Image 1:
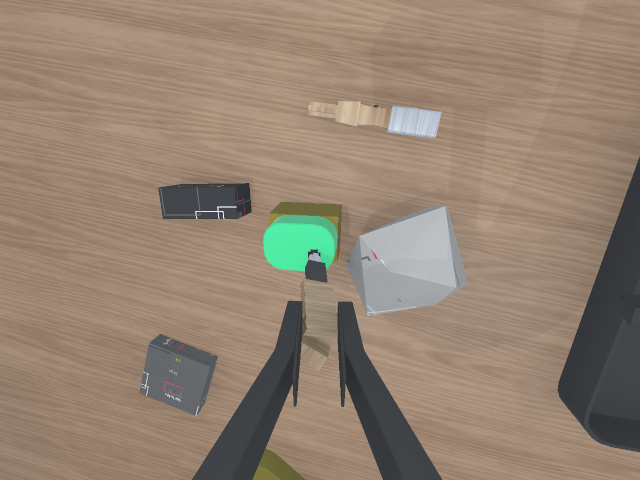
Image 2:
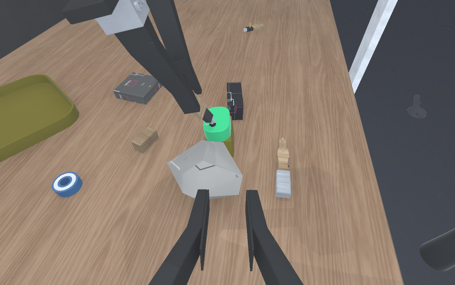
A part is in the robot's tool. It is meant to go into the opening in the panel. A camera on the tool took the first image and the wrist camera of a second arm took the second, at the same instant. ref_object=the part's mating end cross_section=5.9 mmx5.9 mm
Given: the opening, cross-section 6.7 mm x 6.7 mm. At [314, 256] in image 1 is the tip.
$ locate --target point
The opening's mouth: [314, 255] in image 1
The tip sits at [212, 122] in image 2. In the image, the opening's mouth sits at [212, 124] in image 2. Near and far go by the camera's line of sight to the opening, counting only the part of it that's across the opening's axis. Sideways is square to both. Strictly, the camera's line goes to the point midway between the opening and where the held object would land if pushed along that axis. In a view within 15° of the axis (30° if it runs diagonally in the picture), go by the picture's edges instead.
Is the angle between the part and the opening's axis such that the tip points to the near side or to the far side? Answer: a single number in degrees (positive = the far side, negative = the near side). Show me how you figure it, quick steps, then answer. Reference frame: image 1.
Tip at [314, 256]
30 mm back along its center line: [318, 300]
If it were straight, that would be at [303, 282]
The difference has a component of 14.4 px to the far side
At about 1.84 px/mm, that's 14.4 / 1.84 = 7.8 mm
Its rear end leans asin(7.8 / 30) = 15° that way, so its tip points to the near side
Answer: -15

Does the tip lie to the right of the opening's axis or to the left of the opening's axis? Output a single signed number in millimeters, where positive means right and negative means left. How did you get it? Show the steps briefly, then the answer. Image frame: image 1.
Tip at [314, 256], opening at [314, 255]
Gap along the axis ≈ 4.2 mm
Pushed straight in, it lands at [315, 253]
Its miss has a component of 0.6 px right
Scale that way ≈ 1.77 px/mm
Offset = 0.6 / 1.77 = 0.3 mm
Answer: 0.3

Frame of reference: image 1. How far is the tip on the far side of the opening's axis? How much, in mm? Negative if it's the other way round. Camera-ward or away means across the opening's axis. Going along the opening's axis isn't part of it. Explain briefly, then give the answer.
Image 1: tip at [314, 256], opening at [314, 255]
Image 2: tip at [212, 122], opening at [212, 124]
Let g be the gap along the axis, d the offset away from image 1's camera, and s the offset to the right in image 1
s ≈ 0.3 mm
In image 1 it looks 0.7 mm out along the axis: 0.43 g + 0.9 d = 0.7
In image 2 it looks 2.4 mm out along the axis: 0.74 g + 0.36 d - 0.58 s = 2.4
Solving: g = 4.0 mm, d = -1.2 mm
Answer: -1.2

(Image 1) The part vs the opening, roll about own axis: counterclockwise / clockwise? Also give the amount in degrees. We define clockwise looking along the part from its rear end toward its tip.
20° clockwise

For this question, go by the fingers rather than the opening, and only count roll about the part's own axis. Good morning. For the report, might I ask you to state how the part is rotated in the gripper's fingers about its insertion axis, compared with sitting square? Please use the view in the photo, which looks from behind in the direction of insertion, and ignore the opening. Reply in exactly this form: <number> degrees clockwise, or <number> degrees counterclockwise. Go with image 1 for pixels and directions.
19 degrees clockwise

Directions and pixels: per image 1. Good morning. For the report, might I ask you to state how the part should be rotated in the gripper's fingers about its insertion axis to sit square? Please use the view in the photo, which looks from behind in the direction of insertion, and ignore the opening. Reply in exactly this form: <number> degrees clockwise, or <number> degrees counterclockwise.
19 degrees counterclockwise

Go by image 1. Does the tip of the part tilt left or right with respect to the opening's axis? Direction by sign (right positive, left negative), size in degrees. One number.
-18

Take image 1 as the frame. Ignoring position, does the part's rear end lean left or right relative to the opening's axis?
right
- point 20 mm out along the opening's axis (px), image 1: [307, 271]
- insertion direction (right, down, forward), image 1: [0.14, -0.35, 0.93]
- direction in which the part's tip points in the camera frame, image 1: [-0.08, -0.66, 0.75]
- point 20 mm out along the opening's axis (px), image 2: [209, 110]
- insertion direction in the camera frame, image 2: [0.11, 0.66, 0.74]
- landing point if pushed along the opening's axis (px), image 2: [213, 124]

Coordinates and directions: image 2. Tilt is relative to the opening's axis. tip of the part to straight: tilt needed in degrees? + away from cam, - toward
-8°
